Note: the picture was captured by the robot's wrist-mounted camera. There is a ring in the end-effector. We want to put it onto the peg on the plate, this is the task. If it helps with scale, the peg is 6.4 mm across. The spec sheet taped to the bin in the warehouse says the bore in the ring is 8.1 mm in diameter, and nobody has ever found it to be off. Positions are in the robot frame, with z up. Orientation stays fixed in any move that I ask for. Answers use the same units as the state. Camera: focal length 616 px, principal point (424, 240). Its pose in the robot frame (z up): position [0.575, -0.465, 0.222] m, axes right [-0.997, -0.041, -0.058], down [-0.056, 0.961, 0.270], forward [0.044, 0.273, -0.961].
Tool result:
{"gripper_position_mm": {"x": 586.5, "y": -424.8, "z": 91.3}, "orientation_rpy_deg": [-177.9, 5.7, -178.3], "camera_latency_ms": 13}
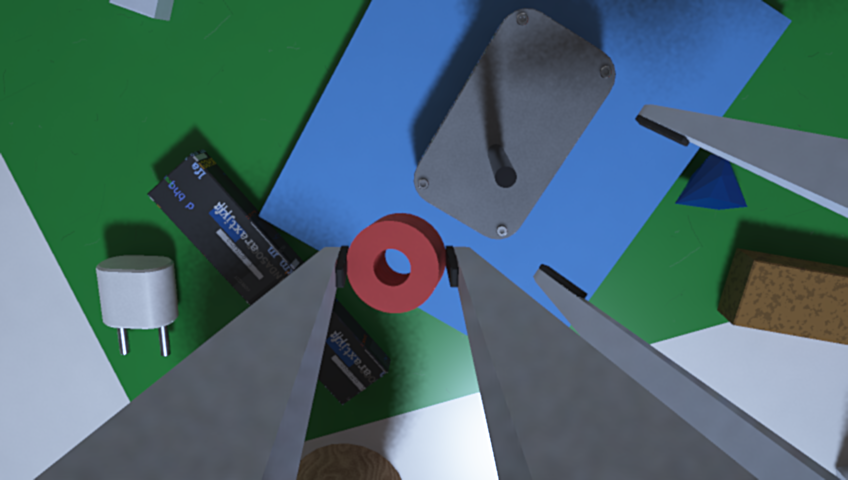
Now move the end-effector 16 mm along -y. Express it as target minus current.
{"x": 0.0, "y": -16.0, "z": 0.0}
